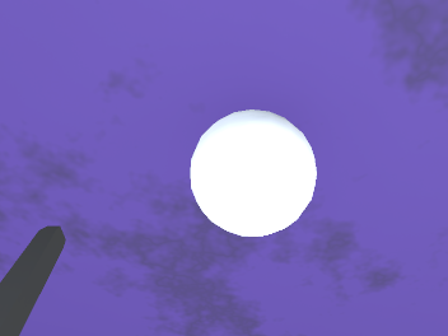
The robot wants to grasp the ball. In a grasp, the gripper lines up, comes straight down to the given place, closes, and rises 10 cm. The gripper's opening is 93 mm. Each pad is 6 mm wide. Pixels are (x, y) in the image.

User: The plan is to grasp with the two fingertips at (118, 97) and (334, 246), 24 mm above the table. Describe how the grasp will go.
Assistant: It's held firmly, and lifts cleanly.
